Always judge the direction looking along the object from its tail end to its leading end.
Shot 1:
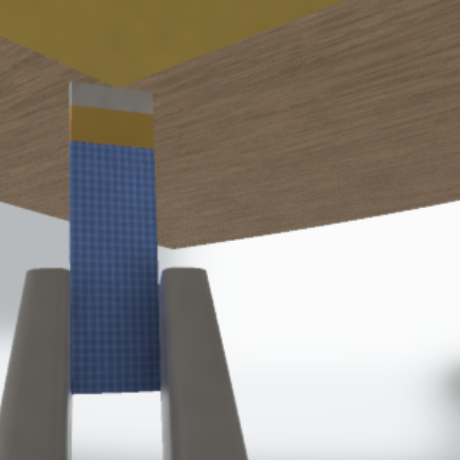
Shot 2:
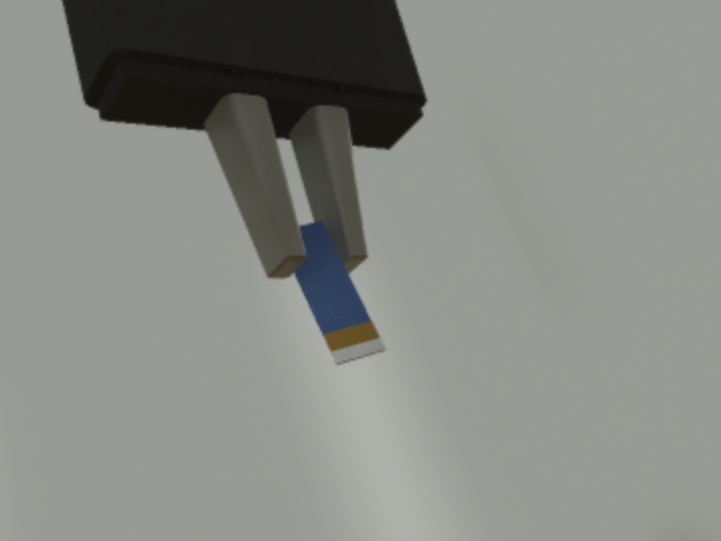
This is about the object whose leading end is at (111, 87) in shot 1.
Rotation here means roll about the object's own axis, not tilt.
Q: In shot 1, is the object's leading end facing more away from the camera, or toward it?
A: Away
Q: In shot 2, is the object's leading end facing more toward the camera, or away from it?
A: Toward
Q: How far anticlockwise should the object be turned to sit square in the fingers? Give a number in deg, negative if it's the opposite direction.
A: 20
